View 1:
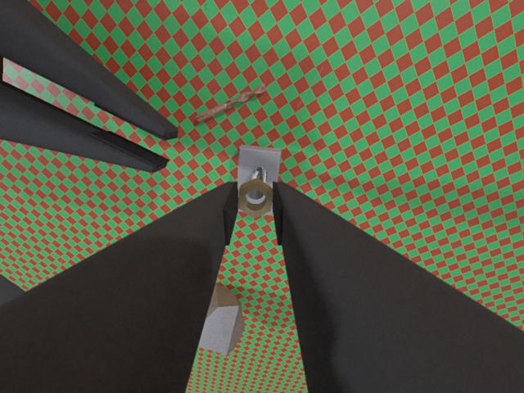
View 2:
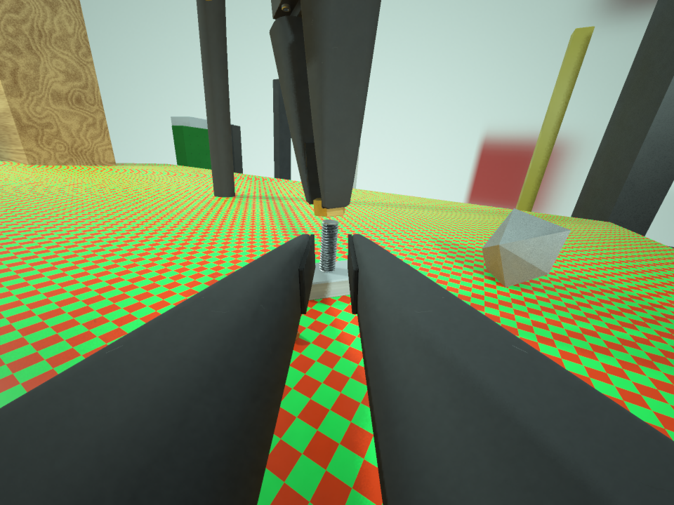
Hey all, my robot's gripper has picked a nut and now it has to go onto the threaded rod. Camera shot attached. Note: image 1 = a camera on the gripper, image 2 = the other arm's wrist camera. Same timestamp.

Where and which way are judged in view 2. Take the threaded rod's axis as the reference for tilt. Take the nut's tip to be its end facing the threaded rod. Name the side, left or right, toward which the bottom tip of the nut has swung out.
right
